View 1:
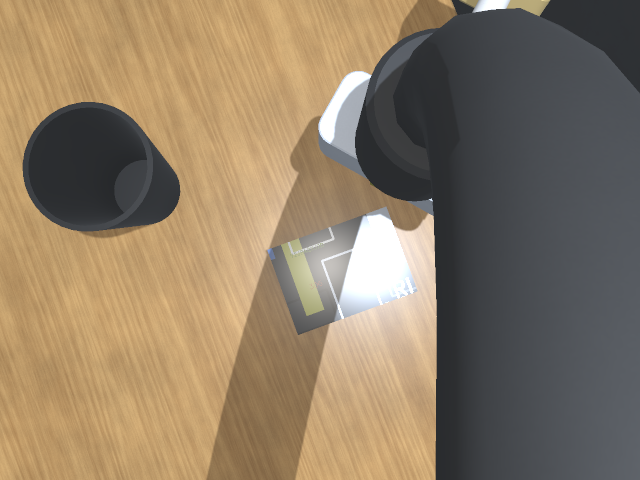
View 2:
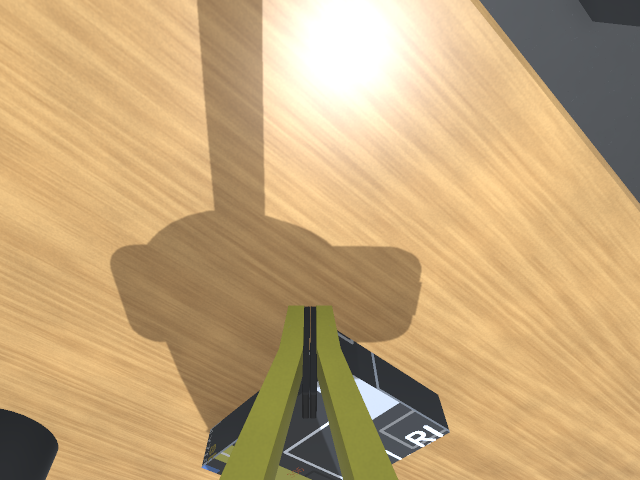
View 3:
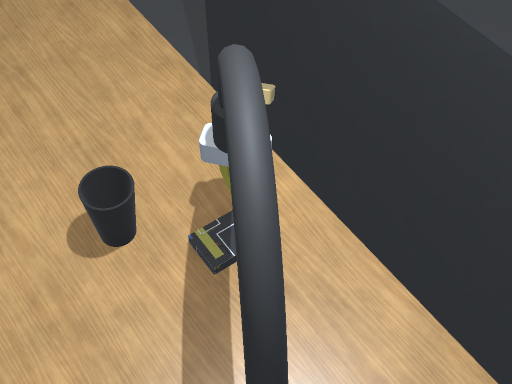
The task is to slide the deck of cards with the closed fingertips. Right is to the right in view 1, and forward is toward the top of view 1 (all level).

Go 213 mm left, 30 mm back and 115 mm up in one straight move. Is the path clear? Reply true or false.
false
